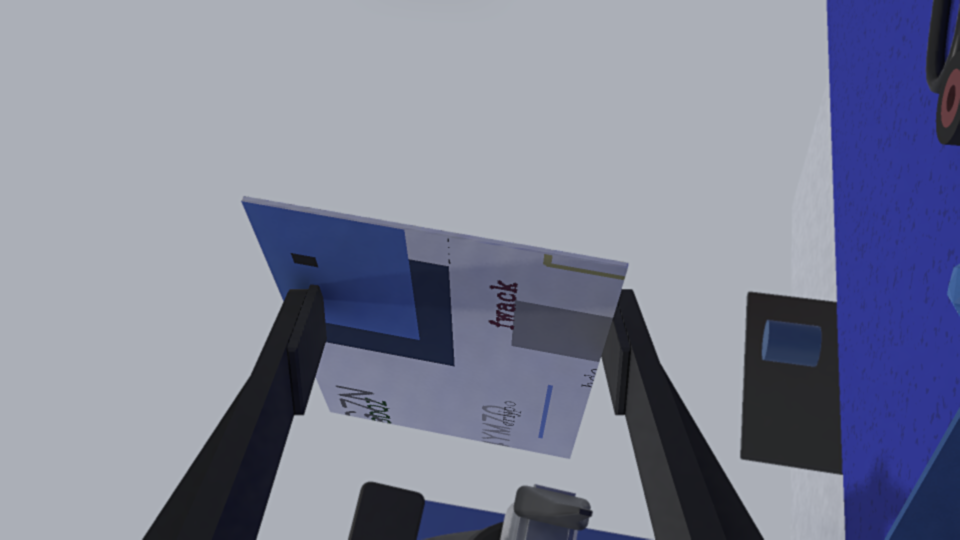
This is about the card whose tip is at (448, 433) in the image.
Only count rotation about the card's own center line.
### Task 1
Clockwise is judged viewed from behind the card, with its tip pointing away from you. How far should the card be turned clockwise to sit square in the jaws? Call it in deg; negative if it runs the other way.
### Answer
-11
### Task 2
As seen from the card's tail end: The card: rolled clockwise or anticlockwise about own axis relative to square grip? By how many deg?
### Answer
11° clockwise
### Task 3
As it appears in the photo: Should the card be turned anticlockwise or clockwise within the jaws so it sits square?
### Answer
anticlockwise
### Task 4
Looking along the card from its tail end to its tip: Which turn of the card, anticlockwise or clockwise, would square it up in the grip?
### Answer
anticlockwise
